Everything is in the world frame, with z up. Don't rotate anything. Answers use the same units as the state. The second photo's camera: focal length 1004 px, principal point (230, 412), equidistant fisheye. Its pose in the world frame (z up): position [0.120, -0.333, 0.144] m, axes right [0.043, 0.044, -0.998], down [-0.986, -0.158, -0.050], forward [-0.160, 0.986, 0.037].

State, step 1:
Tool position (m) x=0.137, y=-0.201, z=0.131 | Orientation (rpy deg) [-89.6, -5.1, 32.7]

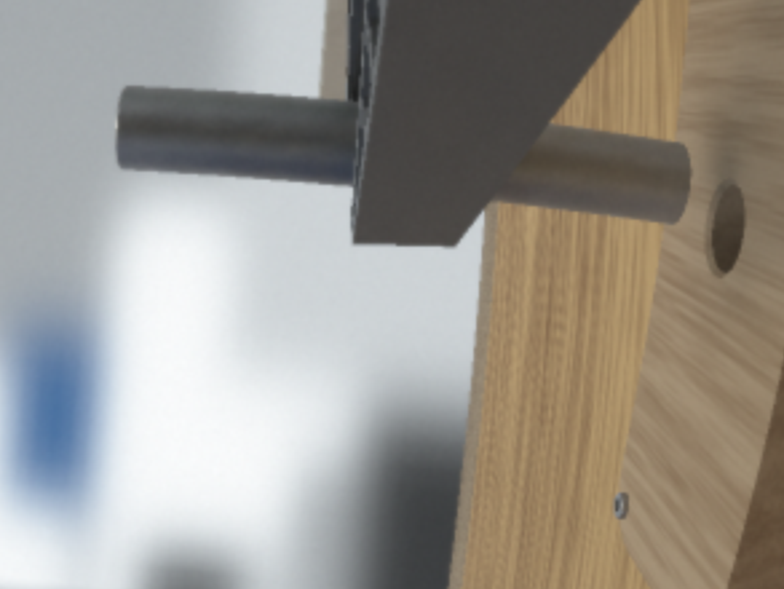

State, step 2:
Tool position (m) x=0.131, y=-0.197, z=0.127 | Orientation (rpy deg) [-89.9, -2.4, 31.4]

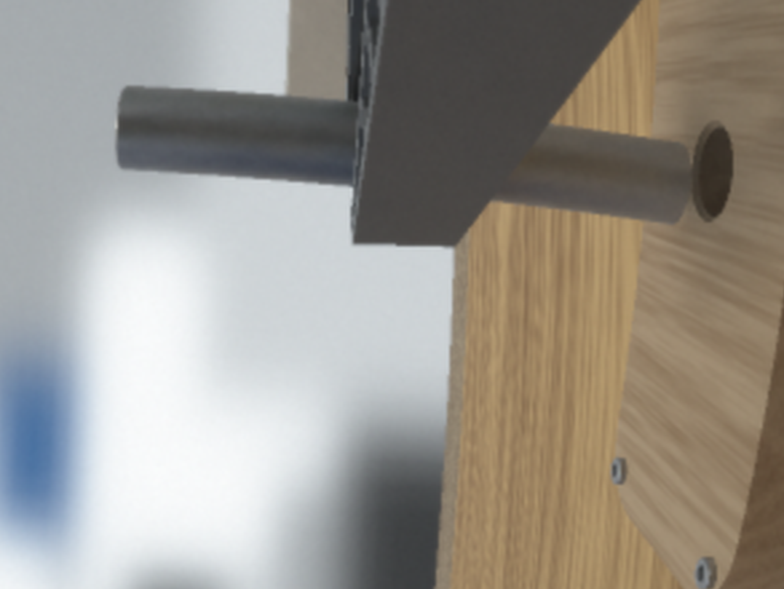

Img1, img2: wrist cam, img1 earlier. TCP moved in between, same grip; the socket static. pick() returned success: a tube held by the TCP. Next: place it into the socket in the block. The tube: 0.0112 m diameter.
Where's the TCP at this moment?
x=0.131, y=-0.197, z=0.127
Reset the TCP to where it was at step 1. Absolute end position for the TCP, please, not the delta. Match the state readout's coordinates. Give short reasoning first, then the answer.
Now at x=0.131, y=-0.197, z=0.127
Move by x=0.006, y=-0.004, z=0.004
x: 0.131 + 0.006 = 0.137
y: -0.197 - 0.004 = -0.201
z: 0.127 + 0.004 = 0.131
=> x=0.137, y=-0.201, z=0.131
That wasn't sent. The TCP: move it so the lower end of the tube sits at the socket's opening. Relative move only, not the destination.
x=0.002, y=-0.003, z=-0.004
